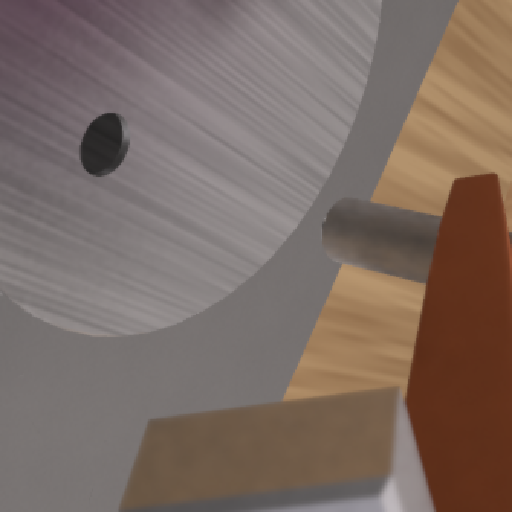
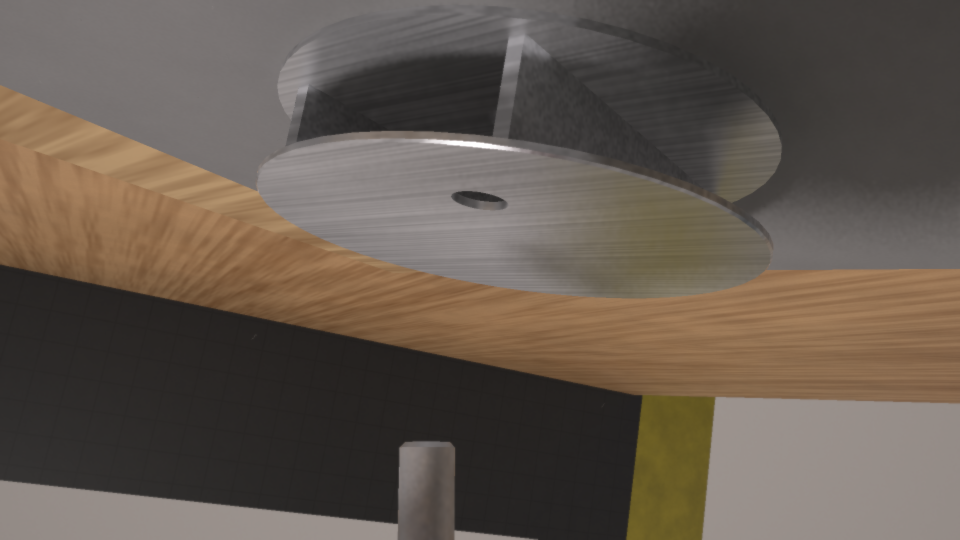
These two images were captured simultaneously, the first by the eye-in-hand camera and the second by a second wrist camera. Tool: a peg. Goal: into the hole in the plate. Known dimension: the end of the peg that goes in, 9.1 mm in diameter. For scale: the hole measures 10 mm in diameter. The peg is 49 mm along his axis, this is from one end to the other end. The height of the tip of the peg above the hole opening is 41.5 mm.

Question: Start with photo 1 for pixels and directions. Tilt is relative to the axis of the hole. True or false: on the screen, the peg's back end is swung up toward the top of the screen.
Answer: True
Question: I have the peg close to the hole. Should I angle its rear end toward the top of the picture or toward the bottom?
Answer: Bottom
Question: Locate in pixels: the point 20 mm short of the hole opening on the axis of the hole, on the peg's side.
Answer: [206, 181]
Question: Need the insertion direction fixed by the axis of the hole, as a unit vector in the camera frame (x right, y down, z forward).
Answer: [-0.86, -0.27, 0.44]
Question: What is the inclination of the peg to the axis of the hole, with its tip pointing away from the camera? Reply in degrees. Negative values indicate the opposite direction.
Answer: 7
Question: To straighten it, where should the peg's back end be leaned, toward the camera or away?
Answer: It should be leaned away from the camera.
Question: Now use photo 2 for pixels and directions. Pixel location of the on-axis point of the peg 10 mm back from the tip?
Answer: [426, 505]
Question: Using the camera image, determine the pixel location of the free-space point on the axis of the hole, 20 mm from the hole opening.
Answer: [461, 314]
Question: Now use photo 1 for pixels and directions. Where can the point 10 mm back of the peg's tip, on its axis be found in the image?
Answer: [396, 241]
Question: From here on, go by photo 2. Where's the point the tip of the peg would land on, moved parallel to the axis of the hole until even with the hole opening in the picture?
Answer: [467, 203]
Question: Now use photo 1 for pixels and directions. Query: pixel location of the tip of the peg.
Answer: [339, 228]
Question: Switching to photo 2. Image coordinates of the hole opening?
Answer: [479, 200]
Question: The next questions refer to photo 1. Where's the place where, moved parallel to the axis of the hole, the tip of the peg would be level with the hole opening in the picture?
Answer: [119, 148]
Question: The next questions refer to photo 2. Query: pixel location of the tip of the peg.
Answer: [427, 442]
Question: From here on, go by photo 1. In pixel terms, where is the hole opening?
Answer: [105, 144]
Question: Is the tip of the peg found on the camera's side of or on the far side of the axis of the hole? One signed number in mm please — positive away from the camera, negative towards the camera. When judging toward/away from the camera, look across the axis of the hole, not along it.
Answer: 3.1
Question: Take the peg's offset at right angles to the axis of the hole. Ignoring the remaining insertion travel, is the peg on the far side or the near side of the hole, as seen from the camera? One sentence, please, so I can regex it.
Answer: It is on the far side.
